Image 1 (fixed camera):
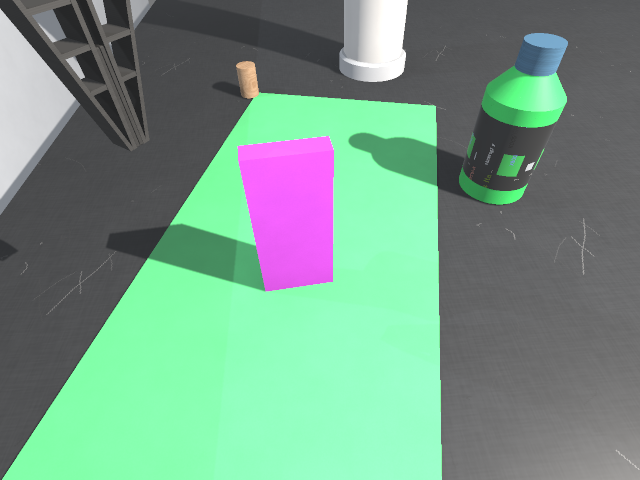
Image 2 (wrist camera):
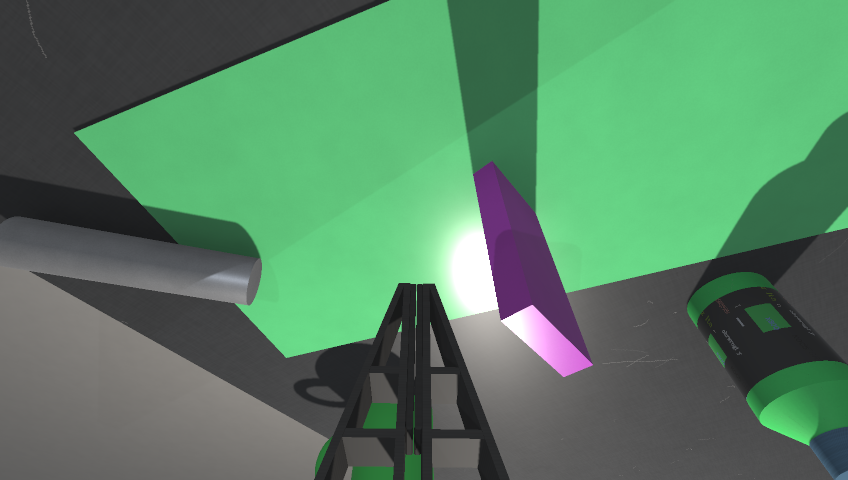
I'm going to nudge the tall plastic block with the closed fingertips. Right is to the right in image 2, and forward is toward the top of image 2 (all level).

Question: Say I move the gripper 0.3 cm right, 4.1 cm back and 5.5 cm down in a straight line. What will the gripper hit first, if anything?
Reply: Nothing
